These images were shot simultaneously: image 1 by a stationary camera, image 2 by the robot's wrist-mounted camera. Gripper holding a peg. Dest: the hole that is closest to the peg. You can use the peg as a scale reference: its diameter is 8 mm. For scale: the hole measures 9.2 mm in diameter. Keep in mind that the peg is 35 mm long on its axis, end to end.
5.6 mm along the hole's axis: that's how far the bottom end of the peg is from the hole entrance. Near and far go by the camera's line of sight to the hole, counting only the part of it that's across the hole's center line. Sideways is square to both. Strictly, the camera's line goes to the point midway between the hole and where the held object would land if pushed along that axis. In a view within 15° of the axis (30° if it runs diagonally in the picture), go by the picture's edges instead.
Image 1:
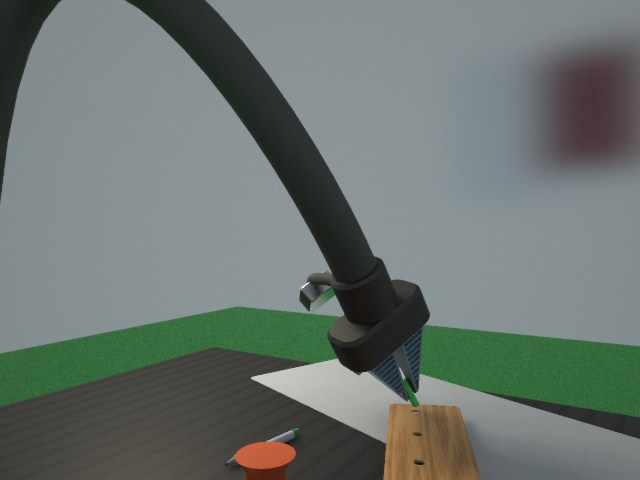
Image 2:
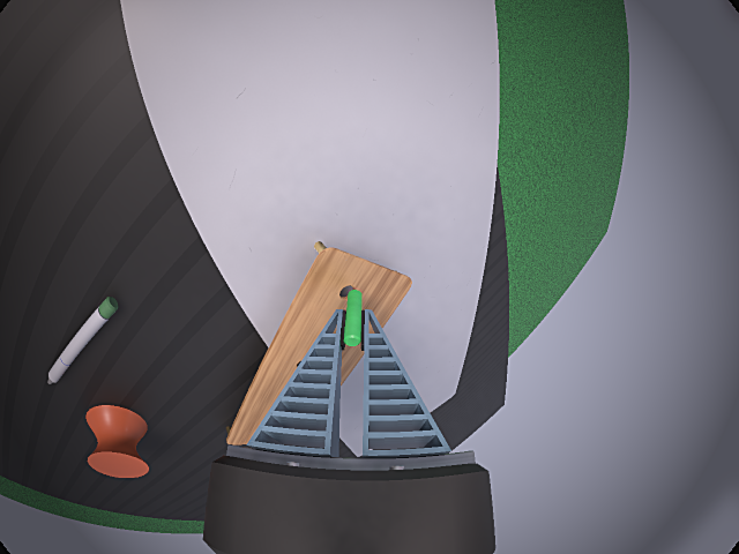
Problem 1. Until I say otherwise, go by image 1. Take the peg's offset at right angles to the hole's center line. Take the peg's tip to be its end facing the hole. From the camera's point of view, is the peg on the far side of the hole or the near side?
The far side

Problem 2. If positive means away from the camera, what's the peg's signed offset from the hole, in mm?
+3.0 mm

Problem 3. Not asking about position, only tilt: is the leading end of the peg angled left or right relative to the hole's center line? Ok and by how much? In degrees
right, 25 degrees

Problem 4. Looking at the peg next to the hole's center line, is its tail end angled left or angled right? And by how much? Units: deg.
left, 25 degrees

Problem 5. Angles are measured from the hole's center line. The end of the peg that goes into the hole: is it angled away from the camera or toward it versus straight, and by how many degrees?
Away from the camera, 18°

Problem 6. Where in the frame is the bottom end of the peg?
(416, 405)

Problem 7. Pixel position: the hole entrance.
(416, 411)

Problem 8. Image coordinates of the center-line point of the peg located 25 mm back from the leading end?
(406, 387)

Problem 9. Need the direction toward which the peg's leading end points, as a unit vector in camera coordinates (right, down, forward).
[0.48, 0.85, 0.22]

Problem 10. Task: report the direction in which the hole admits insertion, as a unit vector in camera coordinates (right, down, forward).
[0.02, 1.00, 0.02]

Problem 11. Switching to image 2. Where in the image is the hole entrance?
(347, 292)

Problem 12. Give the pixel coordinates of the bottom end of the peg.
(355, 294)

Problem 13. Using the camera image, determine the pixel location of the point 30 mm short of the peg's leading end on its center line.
(352, 334)

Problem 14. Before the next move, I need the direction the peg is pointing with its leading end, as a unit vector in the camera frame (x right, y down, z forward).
[0.00, -0.58, 0.81]

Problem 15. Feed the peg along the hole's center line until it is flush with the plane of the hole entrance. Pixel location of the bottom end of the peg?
(350, 288)

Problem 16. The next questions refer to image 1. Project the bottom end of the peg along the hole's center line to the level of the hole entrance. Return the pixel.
(416, 410)
